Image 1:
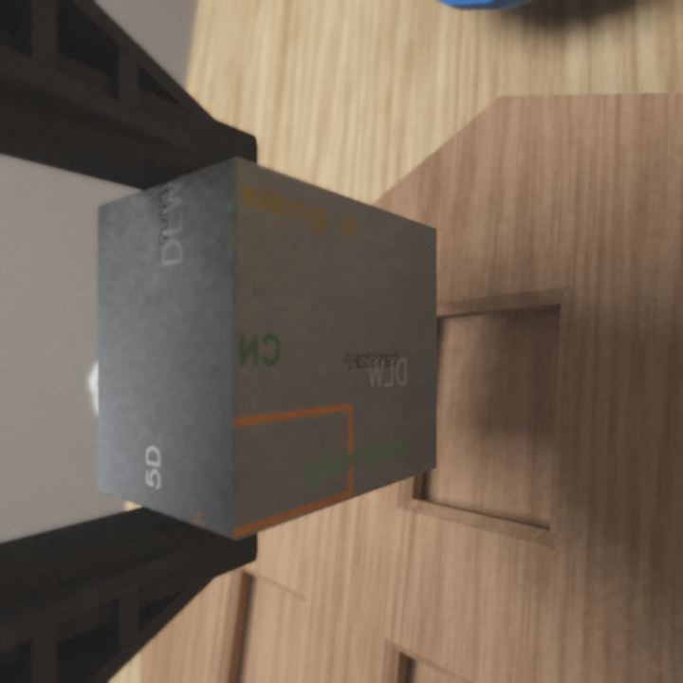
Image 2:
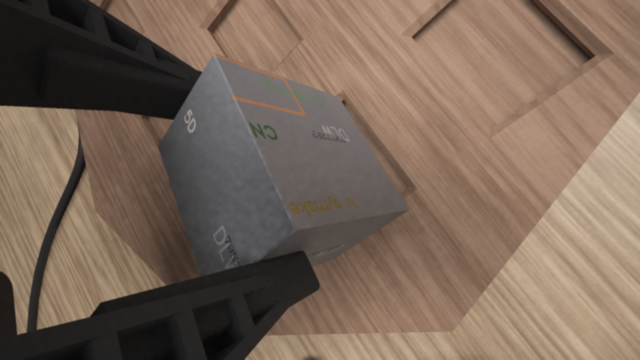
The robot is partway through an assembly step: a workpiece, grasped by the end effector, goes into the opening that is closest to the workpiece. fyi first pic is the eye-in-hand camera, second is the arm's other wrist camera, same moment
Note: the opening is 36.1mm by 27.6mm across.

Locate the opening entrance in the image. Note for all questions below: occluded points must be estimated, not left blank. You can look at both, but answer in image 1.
(473, 408)
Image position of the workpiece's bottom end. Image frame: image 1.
(366, 348)
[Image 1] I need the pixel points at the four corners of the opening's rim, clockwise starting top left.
(421, 314), (554, 300), (543, 531), (405, 499)
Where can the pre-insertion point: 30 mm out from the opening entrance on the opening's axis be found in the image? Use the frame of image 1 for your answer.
(350, 386)
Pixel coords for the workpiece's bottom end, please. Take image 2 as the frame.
(336, 178)
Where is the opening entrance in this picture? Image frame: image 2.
(341, 167)
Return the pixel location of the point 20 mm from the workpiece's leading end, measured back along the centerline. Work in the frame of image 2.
(280, 178)
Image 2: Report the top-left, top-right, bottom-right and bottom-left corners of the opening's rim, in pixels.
(285, 150), (341, 98), (408, 187), (341, 234)
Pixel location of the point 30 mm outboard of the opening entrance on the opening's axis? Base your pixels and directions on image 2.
(296, 169)
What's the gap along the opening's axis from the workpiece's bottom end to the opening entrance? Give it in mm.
23.1 mm
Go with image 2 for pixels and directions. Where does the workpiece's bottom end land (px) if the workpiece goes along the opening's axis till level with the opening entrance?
(364, 175)
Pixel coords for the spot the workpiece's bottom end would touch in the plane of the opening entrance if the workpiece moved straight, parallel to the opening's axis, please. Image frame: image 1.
(454, 370)
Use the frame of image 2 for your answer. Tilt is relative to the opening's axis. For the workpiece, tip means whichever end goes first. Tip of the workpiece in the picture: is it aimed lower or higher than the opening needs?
lower
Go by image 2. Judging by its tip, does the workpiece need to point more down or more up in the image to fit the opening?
up
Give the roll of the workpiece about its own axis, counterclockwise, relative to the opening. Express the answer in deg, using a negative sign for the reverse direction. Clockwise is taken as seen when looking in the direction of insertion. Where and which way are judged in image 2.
-1
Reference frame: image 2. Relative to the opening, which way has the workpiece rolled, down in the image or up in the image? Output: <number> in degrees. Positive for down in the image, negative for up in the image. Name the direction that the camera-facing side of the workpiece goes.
1
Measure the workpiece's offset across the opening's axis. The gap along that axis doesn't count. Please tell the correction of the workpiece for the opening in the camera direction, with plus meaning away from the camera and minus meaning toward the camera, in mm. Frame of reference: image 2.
+7.6 mm
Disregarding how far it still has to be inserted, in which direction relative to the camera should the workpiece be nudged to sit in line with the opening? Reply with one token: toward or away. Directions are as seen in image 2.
away
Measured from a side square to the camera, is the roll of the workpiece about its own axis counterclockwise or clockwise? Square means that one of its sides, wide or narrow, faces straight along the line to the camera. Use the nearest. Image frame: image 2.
counterclockwise
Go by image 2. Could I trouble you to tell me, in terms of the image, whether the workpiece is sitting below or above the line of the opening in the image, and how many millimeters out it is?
Below, 3.2 mm
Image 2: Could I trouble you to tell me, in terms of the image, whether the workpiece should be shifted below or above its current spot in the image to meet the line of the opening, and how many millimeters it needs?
Above, 3.2 mm
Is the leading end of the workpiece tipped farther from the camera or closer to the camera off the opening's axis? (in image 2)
closer
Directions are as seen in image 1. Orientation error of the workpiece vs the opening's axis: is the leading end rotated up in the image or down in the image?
up
